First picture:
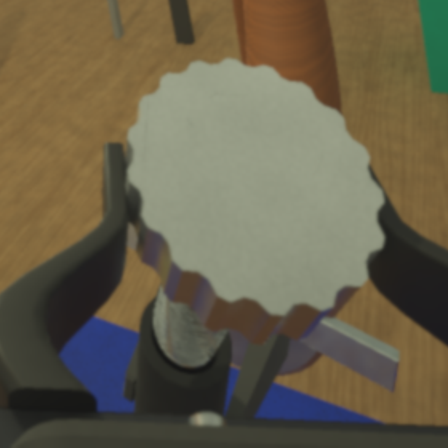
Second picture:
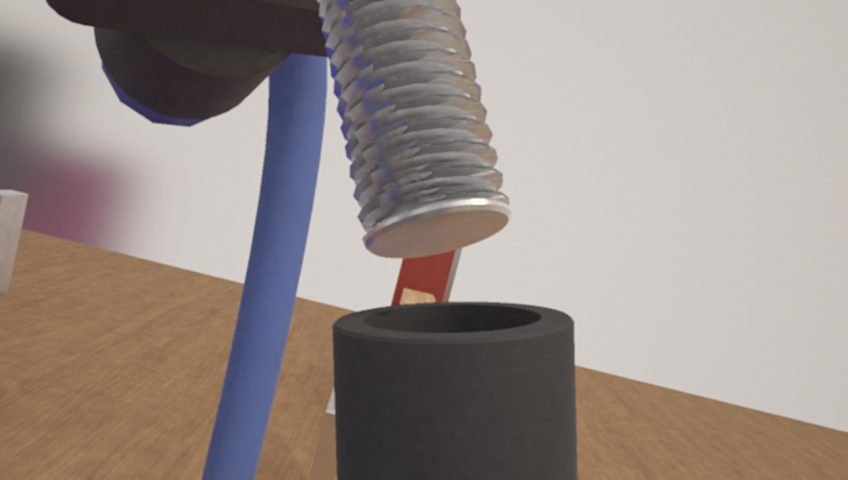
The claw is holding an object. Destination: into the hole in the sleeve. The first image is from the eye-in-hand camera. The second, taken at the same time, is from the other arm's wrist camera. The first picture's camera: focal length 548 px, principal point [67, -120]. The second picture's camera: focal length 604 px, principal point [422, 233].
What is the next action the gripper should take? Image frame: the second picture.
Swing the object's rear end 10.9 degrees right and 17.1 degrees closer to the camera, pivoting on its tip. Shift the object 1.3 mm right and 4.1 mm closer to the camera. Then slide it straight in.
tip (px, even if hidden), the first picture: [185, 326]
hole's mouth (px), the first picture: [185, 335]
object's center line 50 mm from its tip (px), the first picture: [210, 262]
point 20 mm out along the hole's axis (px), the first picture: [189, 287]
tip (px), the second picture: [439, 236]
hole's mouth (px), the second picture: [451, 316]
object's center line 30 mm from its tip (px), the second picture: [394, 37]
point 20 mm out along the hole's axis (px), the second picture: [447, 151]
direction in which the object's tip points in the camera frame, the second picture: [0.20, 0.94, -0.28]
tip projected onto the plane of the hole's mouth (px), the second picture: [441, 312]
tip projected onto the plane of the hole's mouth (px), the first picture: [183, 349]
